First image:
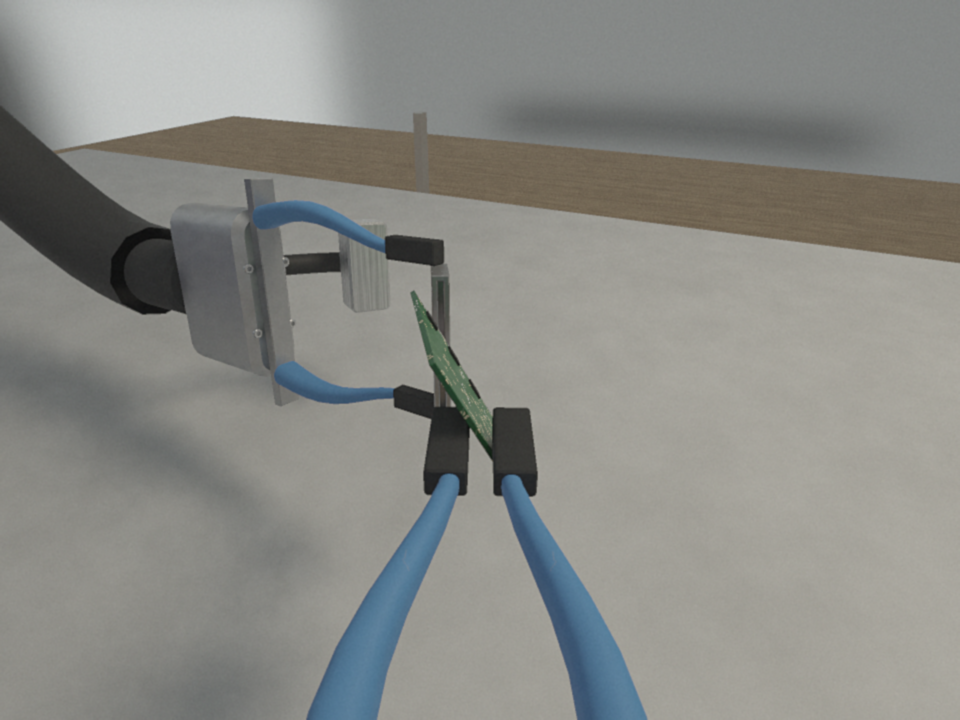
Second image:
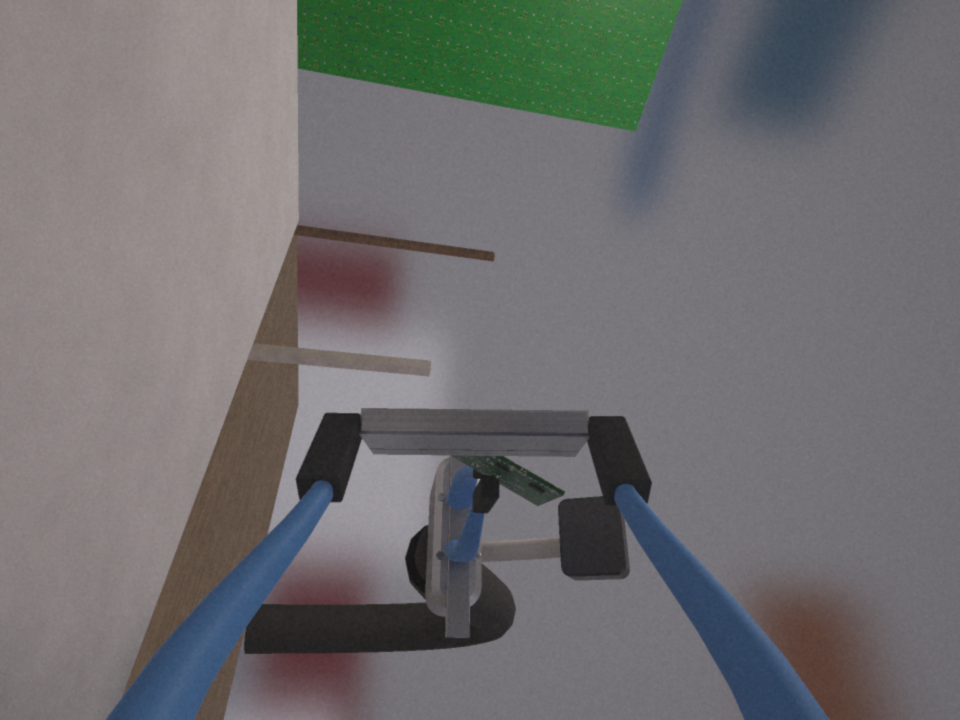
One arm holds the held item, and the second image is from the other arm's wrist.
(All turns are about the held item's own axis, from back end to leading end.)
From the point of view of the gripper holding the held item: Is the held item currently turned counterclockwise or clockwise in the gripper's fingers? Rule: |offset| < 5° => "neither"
Counterclockwise
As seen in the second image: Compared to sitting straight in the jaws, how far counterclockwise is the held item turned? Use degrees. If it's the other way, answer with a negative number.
-29.3
